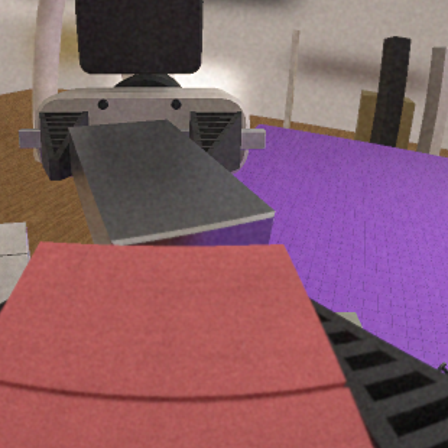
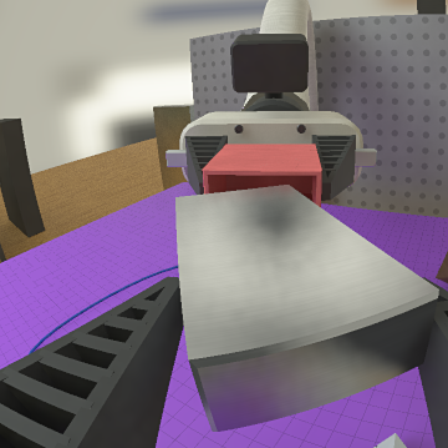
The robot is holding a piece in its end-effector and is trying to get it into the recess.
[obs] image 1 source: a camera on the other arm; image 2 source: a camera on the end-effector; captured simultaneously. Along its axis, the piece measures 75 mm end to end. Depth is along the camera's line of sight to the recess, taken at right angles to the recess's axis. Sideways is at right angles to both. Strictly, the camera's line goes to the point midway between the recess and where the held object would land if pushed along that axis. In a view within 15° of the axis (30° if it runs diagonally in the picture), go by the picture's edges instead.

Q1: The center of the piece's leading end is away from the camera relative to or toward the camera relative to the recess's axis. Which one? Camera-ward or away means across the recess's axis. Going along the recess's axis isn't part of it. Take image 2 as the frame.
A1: away
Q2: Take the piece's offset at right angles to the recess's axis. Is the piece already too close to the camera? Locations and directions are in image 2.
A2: No
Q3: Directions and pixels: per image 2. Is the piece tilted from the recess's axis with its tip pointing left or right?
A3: left
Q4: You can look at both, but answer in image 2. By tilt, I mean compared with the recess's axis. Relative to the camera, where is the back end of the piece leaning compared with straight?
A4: Toward the camera
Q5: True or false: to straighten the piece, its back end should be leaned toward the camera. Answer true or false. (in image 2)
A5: false
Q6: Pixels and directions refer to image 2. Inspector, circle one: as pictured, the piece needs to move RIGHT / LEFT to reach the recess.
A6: Right
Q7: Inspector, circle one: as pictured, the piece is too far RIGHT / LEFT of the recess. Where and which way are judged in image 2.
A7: Left
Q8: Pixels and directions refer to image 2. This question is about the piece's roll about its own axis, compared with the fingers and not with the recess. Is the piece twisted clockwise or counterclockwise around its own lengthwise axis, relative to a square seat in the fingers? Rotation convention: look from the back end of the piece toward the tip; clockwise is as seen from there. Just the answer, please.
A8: counterclockwise
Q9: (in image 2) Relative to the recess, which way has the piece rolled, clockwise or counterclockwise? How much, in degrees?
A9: counterclockwise, 1°
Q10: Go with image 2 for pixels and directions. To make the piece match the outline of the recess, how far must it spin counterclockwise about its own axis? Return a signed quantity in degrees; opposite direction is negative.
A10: -1
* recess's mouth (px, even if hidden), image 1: [161, 294]
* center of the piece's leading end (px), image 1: [199, 259]
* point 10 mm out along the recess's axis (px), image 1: [162, 264]
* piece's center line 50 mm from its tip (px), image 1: [136, 169]
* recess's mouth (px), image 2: [261, 199]
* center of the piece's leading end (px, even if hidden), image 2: [234, 214]
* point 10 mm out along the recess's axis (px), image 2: [258, 210]
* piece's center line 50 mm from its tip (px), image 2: [280, 291]
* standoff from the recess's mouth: 12.7 mm
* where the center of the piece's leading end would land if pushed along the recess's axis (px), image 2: [240, 200]
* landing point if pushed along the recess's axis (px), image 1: [202, 296]
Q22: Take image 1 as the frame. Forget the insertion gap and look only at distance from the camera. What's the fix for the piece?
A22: Move it toward the camera.
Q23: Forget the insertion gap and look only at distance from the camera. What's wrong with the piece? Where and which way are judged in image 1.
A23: Too far from the camera.
